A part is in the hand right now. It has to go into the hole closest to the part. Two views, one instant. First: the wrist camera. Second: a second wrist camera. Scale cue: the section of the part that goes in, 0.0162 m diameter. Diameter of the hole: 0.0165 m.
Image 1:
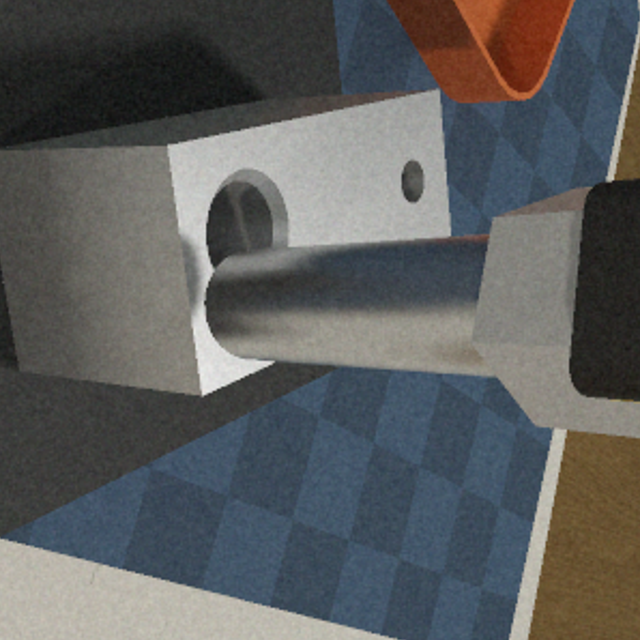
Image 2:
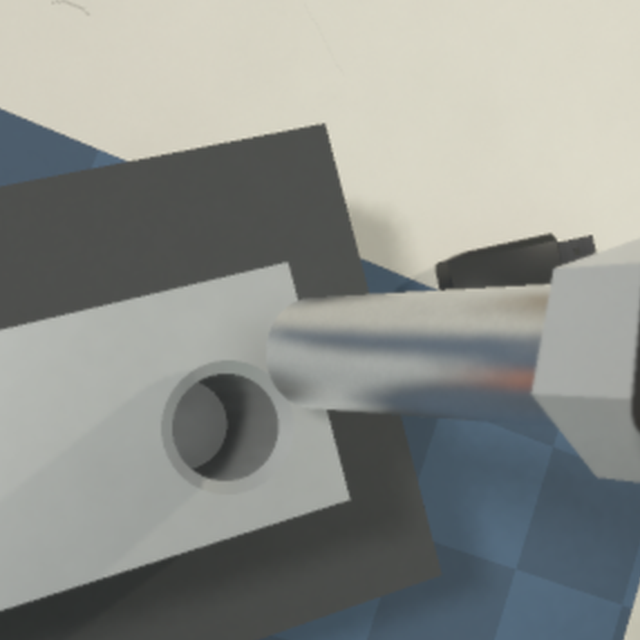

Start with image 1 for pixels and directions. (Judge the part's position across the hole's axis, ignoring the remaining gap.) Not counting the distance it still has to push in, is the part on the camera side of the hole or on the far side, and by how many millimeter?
On the camera side, 10 mm.
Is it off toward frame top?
No
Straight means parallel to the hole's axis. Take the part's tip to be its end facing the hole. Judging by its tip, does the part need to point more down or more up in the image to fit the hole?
up
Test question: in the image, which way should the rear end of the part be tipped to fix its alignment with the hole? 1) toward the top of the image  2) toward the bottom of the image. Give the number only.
2
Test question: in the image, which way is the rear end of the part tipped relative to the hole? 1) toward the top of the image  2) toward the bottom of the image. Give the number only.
1
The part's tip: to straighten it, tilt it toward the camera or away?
Toward, by 17°.
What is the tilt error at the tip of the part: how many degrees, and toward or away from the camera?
17° away from the camera
